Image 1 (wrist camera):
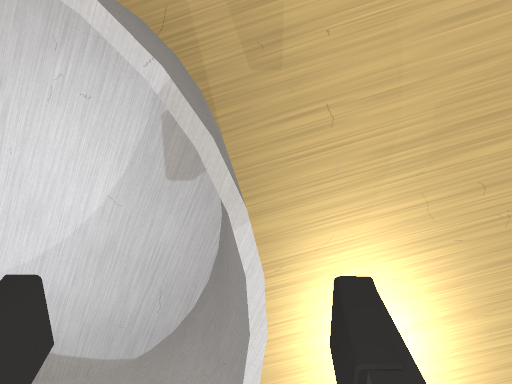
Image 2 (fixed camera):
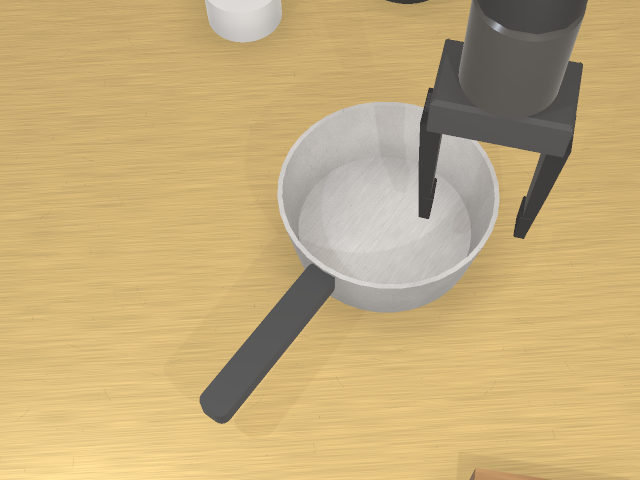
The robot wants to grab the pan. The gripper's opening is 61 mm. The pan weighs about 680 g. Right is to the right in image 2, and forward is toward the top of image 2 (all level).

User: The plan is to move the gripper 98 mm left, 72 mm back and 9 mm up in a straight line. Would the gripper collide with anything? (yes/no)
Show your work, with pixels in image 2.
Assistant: Path of the gripper's tip: (472, 217) to (339, 302)
Height above the table: 51 mm to 60 mm
After 25 mm, a finger hits the pan at (492, 228).
Answer: yes
